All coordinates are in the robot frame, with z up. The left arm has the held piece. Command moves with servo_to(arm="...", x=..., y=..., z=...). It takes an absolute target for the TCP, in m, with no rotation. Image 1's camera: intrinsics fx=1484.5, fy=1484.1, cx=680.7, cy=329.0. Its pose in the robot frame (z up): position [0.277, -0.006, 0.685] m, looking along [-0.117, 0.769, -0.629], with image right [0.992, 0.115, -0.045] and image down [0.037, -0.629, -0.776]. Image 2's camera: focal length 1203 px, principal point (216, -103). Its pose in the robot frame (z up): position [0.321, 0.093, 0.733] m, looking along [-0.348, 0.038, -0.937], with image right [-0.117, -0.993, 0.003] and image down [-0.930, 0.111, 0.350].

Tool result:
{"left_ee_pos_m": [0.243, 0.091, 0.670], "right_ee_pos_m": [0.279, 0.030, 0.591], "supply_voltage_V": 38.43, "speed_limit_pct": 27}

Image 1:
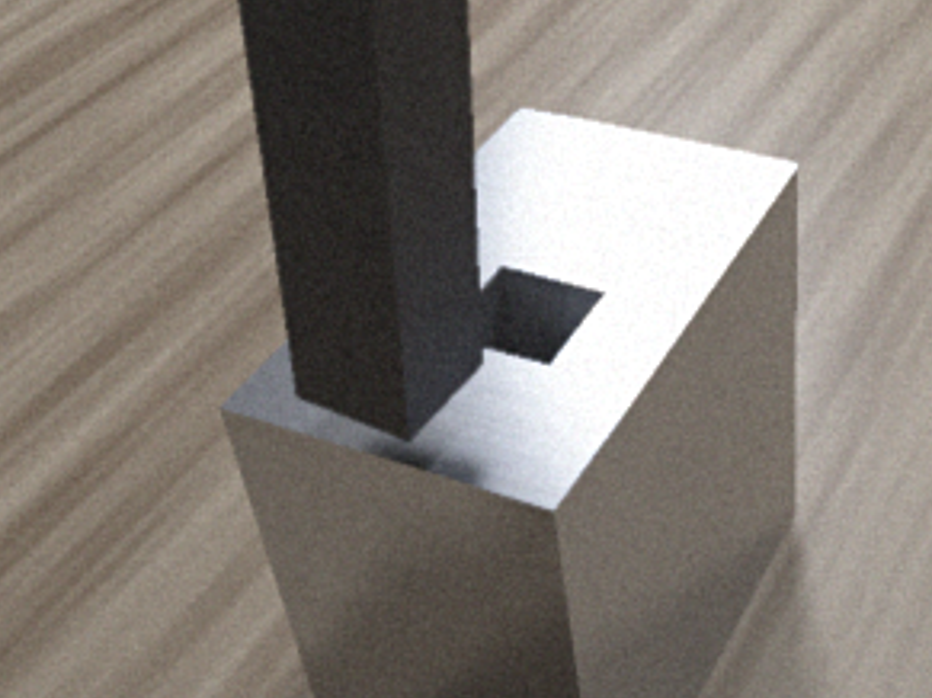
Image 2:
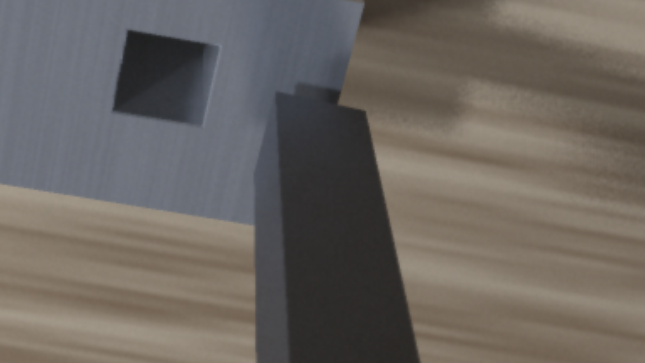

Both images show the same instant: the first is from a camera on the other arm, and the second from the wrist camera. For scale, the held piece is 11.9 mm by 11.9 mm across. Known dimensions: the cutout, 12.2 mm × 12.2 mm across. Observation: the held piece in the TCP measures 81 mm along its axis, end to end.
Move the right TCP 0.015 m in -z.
servo_to(arm="right", x=0.279, y=0.030, z=0.576)
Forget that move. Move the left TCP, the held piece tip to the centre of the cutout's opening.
servo_to(arm="left", x=0.251, y=0.109, z=0.664)
